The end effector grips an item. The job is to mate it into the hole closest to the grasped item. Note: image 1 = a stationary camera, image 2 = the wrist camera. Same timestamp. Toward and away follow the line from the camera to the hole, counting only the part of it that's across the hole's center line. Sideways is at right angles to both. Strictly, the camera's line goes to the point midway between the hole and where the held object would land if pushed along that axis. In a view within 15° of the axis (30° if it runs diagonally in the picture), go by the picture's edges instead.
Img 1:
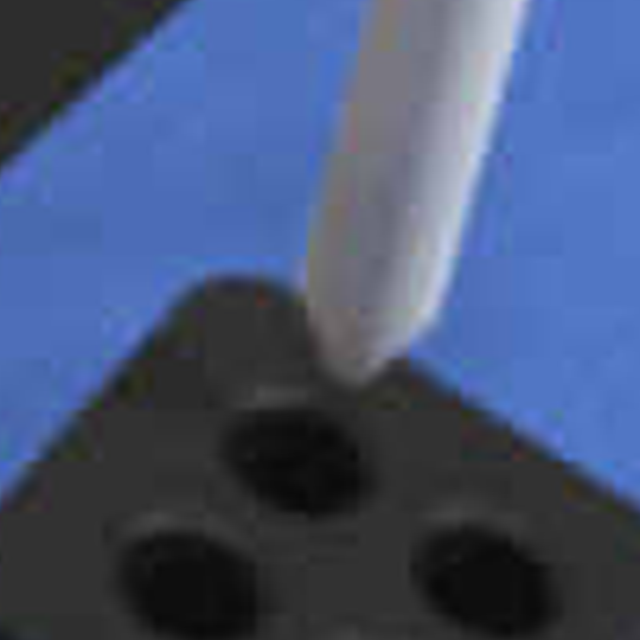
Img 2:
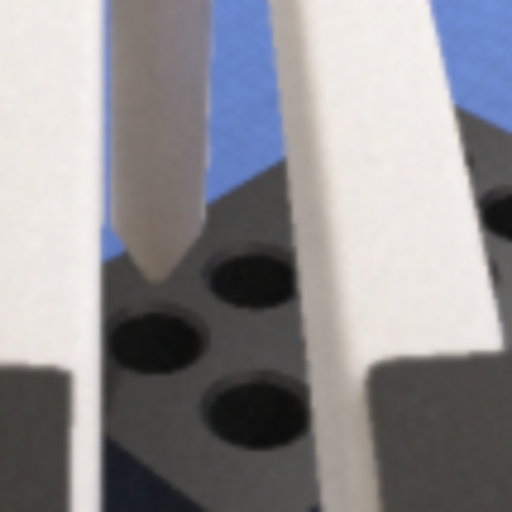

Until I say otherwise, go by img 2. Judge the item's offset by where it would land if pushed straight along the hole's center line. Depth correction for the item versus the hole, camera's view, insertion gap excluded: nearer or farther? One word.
nearer

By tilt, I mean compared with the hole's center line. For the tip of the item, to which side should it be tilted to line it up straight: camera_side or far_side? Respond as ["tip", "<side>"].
["tip", "camera_side"]

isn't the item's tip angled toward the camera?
no
